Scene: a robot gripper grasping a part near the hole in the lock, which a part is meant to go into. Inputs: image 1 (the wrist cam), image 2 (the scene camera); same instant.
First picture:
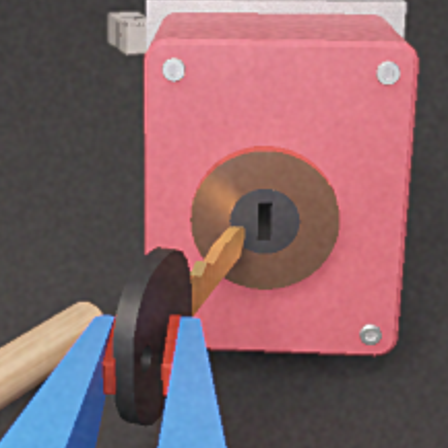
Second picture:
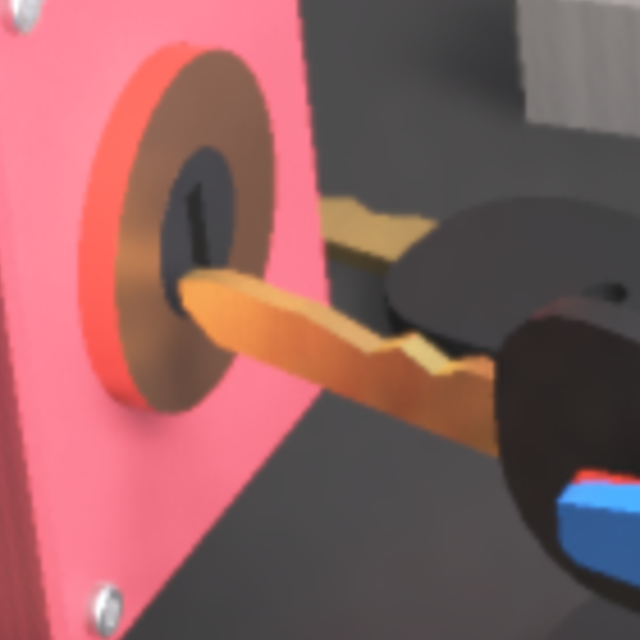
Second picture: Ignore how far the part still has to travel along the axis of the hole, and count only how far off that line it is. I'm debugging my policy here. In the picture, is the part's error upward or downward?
Downward
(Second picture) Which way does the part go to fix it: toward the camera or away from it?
Away from the camera, 2.9 mm.
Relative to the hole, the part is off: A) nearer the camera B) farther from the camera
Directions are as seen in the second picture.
A
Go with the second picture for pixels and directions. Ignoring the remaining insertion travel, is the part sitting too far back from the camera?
No.
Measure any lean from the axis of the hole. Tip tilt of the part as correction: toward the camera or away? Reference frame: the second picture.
As correction, the tip should be tilted 14° toward the camera.
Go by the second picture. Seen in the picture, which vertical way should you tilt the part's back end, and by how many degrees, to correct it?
Up, 9°
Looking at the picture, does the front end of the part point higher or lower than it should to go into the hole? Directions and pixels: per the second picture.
higher
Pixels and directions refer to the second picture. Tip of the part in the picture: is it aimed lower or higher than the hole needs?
higher
